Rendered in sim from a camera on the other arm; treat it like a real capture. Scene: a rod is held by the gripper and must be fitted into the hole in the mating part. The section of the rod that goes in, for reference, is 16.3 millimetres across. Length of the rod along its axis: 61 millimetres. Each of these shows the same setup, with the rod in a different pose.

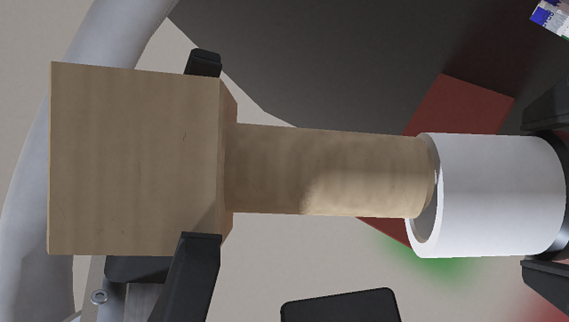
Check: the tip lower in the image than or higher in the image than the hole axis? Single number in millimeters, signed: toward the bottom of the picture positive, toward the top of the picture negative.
-3.5

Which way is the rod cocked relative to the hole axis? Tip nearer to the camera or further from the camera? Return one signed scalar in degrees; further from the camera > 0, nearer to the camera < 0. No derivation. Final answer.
0

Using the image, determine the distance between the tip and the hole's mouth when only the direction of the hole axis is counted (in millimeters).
0.4 mm

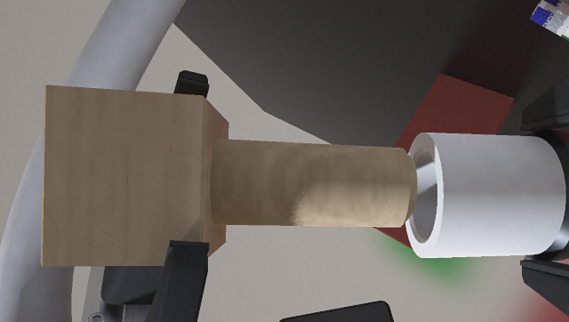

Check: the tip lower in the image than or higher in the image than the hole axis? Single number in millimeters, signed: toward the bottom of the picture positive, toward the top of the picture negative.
-1.5

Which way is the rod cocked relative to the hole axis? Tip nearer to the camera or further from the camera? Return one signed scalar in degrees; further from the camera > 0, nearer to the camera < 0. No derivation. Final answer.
-2

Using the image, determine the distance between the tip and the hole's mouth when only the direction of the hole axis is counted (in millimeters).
2.8 mm
